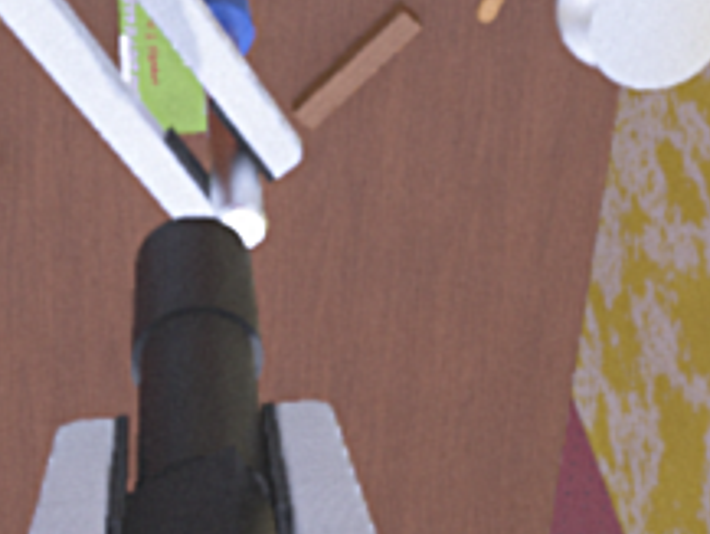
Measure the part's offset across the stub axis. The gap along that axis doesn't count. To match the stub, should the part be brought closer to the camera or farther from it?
Farther

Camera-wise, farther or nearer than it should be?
Nearer

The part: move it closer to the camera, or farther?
Farther

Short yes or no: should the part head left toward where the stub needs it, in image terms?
No

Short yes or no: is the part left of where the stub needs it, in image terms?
Yes

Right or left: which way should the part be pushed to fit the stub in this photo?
It should be pushed to the right.
